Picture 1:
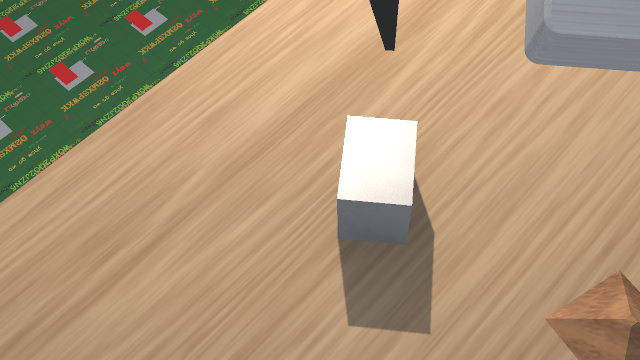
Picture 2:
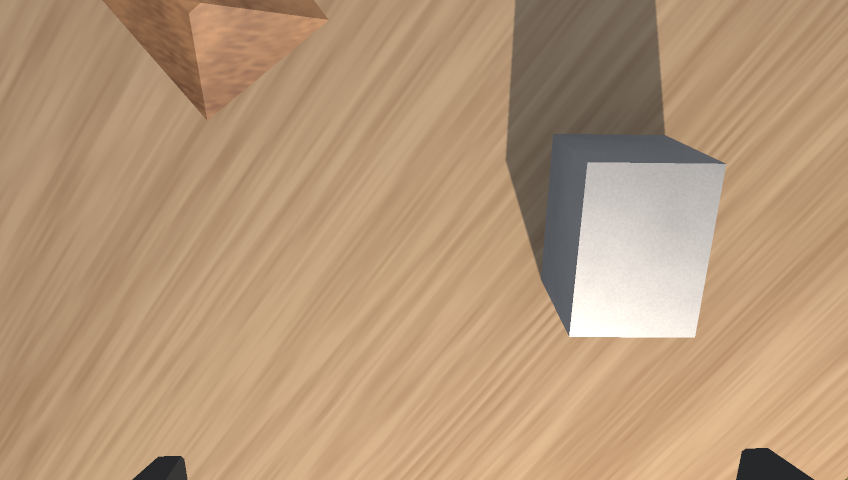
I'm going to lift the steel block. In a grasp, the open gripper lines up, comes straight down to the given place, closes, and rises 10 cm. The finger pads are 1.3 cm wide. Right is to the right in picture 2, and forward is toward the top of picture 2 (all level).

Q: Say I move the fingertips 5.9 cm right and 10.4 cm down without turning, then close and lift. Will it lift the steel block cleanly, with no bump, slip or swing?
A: Yes.
